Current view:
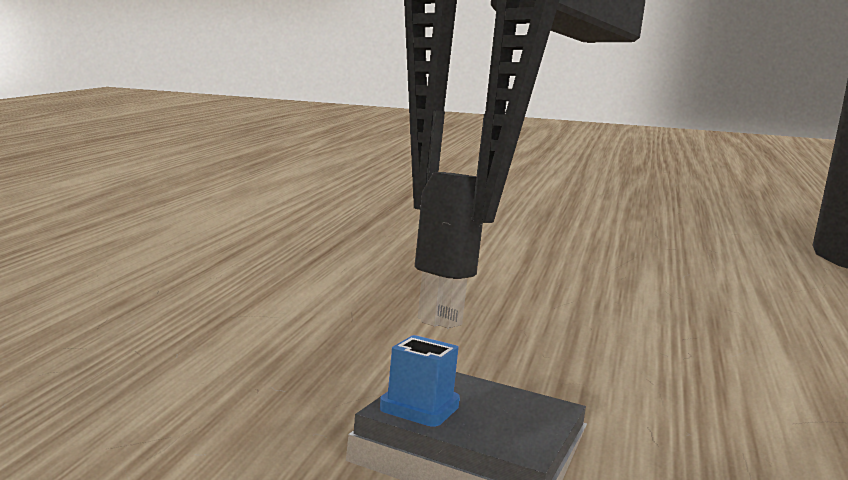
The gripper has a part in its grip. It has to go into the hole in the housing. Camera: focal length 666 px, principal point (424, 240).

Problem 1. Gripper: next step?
Roll the part 16 degrees anticlockwise, as seen from its tail end. Move the part 3.3 mm to the left and 4.3 mm further from the camera. Then guide it straight in.

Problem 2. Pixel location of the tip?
(439, 321)

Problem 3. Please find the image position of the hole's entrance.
(425, 347)

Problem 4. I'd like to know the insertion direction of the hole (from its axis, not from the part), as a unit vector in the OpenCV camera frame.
[-0.09, 0.98, 0.18]

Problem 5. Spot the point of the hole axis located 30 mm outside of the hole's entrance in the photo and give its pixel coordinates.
(435, 250)

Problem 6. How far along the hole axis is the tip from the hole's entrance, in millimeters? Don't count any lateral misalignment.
9.6 mm

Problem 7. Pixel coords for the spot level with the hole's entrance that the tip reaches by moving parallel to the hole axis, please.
(436, 353)
